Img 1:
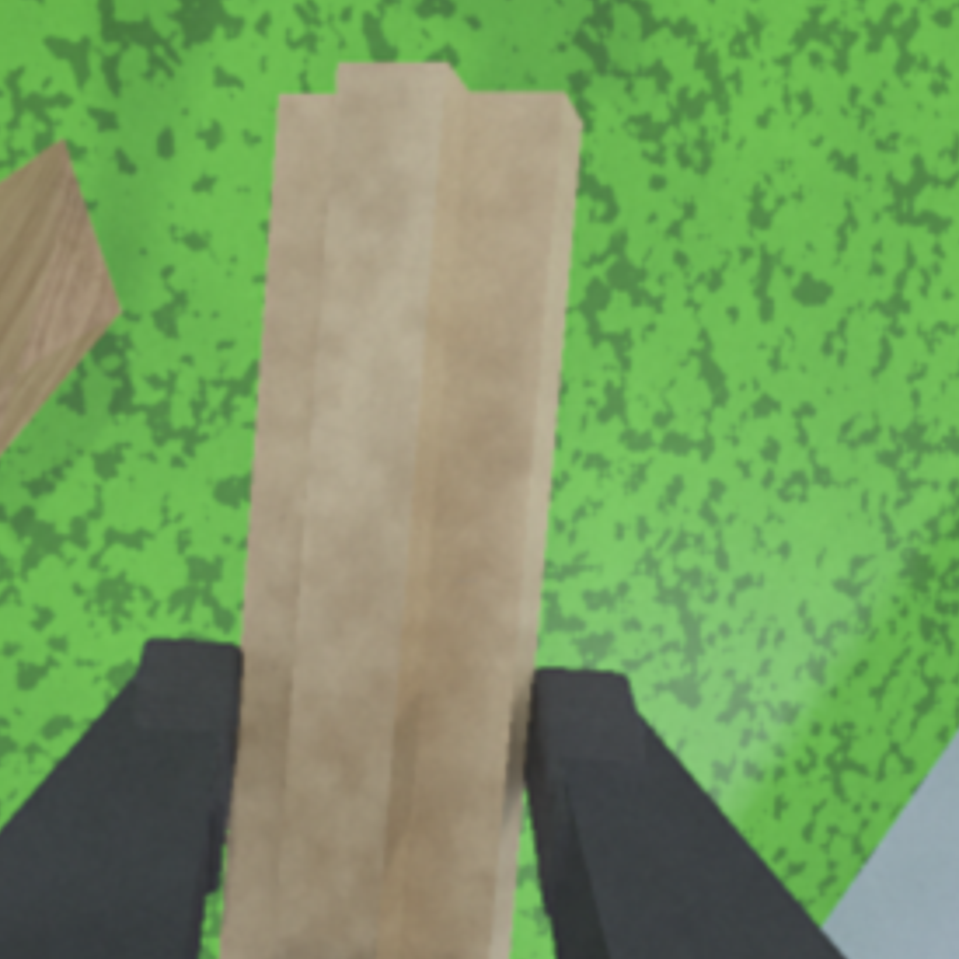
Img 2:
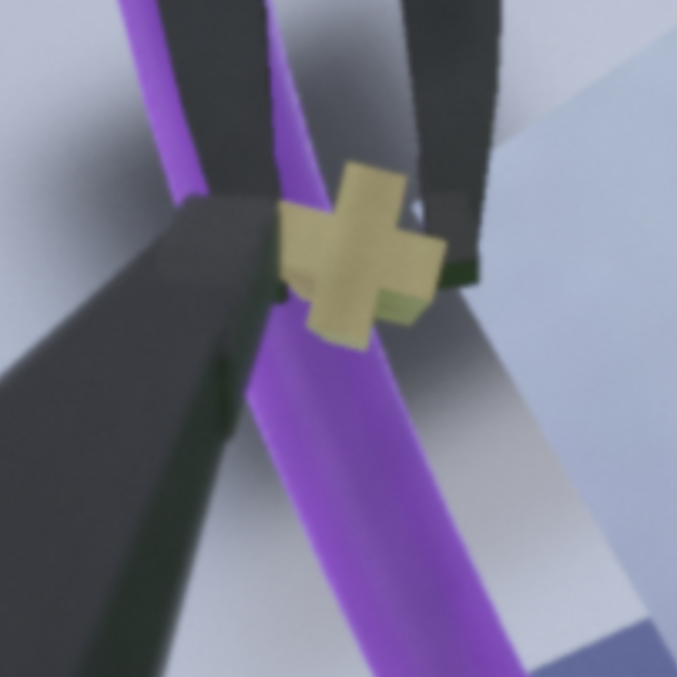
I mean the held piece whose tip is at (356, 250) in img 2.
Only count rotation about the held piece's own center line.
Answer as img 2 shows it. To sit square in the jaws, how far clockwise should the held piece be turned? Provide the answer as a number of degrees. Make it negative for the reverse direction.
-19
